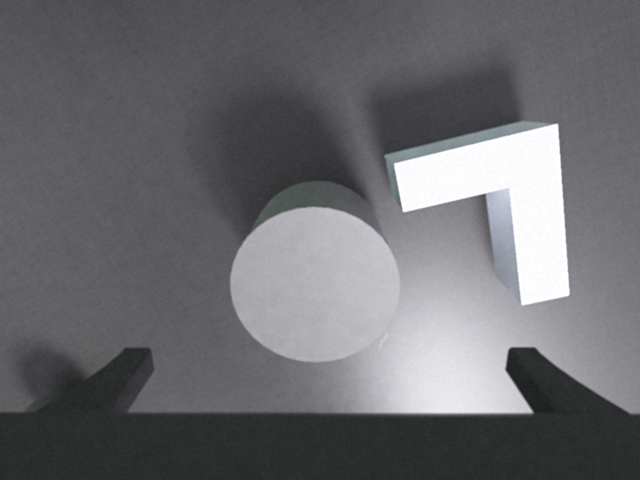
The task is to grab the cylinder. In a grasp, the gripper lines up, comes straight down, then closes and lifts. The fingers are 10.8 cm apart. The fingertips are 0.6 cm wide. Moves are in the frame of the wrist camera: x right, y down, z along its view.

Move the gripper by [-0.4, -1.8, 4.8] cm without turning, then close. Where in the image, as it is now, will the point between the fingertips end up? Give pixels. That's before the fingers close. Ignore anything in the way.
[316, 283]

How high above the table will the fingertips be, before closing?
5.2 cm

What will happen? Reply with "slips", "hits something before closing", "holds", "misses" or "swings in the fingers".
holds
